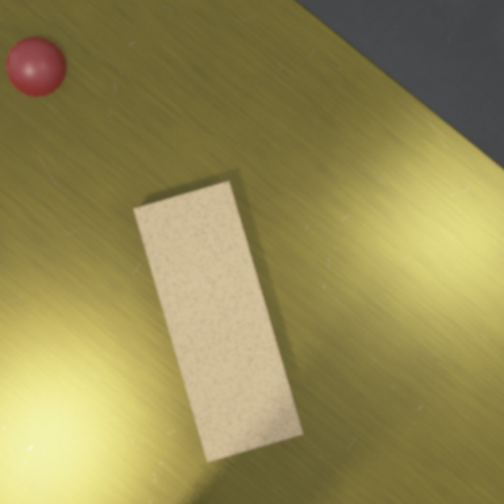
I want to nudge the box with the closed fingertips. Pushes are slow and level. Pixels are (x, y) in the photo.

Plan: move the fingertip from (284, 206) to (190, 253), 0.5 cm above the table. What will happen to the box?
It slides, and turns counterclockwise by about 30° (seen from above).

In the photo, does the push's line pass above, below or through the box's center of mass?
Above it

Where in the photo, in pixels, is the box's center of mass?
(217, 318)

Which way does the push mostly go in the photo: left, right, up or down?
left
